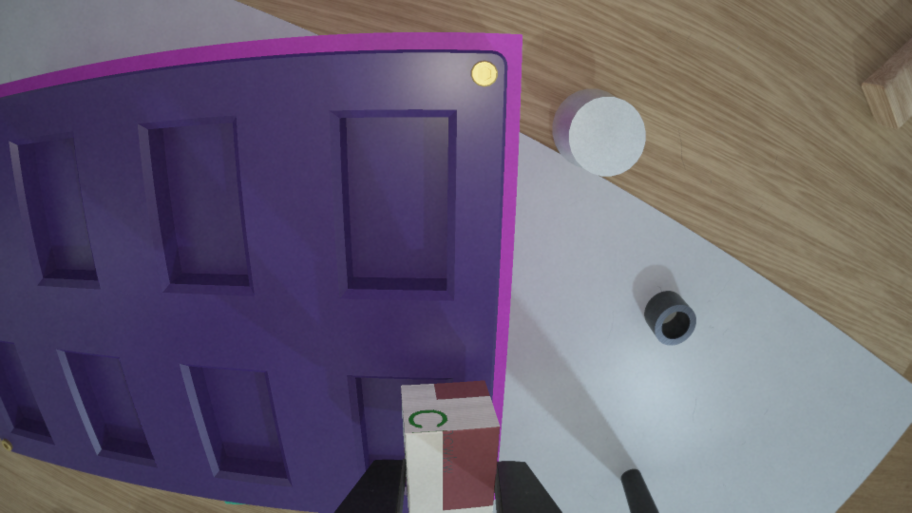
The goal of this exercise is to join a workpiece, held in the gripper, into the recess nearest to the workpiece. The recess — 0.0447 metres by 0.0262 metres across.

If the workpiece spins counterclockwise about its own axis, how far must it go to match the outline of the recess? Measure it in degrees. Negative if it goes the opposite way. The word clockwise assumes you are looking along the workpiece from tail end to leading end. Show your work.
Across its leading end, its midline runs from (403, 442) to (481, 437)
Matched to the recess, that would run from (403, 442) to (481, 437)
So it's rolled about 0°
Final answer: 0
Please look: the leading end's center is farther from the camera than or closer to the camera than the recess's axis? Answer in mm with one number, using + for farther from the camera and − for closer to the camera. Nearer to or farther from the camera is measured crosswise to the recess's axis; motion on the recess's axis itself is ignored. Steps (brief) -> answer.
Leading end at (442, 440), recess at (402, 441)
Gap along the axis ≈ 7.7 mm
Pushed straight in, it lands at (443, 423)
Its miss has a component of 21.6 px closer to the camera
Scale that way ≈ 2.48 px/mm
Offset = 21.6 / 2.48 = 8.7 mm
Final answer: -8.7
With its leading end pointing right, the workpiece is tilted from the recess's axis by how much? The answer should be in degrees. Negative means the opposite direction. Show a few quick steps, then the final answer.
Leading end at (442, 440)
20 mm back along its center line: (452, 489)
If it were straight, that would be at (441, 490)
The difference has a component of 10.5 px right
At about 3.92 px/mm, that's 10.5 / 3.92 = 2.7 mm
Its tail end leans asin(2.7 / 20) = 8° that way, so its leading end points left
Final answer: -8
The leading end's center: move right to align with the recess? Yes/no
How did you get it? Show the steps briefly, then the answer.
Leading end at (442, 440), recess at (402, 441)
Gap along the axis ≈ 7.7 mm
Pushed straight in, it lands at (443, 423)
Its miss has a component of 39.1 px right
Scale that way ≈ 3.32 px/mm
Offset = 39.1 / 3.32 = 11.8 mm
Final answer: No
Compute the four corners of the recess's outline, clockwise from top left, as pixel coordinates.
(354, 381), (445, 383), (445, 492), (366, 489)
